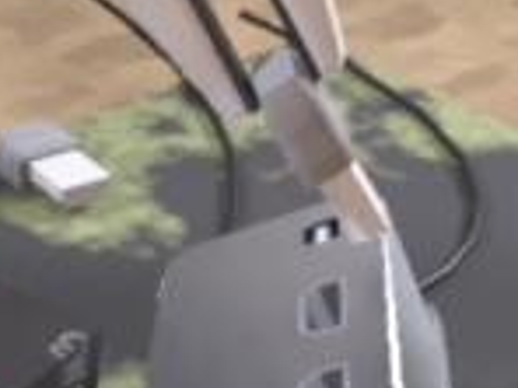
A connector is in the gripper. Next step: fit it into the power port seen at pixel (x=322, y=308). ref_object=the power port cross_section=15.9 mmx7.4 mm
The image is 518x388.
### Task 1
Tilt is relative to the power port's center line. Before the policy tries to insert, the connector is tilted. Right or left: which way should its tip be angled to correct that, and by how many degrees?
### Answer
Left, 9 degrees

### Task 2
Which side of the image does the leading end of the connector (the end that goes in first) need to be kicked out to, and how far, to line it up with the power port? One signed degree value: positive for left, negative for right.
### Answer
9°

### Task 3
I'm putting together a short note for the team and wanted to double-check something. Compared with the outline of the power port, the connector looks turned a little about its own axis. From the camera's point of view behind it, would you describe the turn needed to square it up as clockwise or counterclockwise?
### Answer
Clockwise

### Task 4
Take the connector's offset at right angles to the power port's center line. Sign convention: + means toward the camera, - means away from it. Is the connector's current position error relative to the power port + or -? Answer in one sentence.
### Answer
The error is -.

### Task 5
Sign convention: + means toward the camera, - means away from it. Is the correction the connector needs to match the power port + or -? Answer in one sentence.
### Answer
The correction is +.

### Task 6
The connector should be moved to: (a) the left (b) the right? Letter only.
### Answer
a

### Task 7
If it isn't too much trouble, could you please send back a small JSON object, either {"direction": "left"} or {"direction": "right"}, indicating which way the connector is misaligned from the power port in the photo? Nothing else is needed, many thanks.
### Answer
{"direction": "right"}

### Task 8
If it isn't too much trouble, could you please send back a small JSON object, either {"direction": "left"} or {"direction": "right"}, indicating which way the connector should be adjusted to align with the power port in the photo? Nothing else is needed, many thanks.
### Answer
{"direction": "left"}
